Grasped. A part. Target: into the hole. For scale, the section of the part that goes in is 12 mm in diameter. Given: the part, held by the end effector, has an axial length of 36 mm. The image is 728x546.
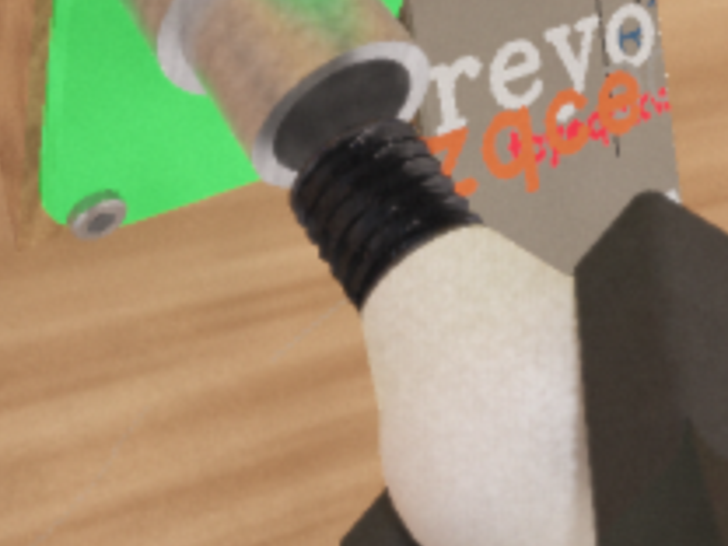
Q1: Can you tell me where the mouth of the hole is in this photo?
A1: (343, 116)
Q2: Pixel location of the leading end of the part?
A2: (350, 166)
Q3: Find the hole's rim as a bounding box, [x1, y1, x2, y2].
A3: [273, 58, 410, 171]
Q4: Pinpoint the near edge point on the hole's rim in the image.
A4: (320, 81)
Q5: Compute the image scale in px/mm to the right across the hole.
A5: 12.5
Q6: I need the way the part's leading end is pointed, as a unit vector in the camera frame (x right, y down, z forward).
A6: [-0.56, -0.64, 0.53]
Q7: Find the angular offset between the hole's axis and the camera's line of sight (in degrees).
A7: 59
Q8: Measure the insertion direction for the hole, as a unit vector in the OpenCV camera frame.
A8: [-0.56, -0.64, 0.53]
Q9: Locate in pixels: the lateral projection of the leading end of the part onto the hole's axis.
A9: (365, 146)
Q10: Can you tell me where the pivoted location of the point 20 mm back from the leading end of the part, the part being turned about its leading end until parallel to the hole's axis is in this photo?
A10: (489, 366)
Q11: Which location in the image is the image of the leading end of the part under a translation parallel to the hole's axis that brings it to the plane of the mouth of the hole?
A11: (330, 135)
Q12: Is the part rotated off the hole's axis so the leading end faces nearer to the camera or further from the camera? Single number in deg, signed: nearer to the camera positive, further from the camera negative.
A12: 0
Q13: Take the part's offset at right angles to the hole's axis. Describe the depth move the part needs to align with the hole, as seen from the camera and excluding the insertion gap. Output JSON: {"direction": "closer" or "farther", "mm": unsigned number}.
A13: {"direction": "closer", "mm": 1}
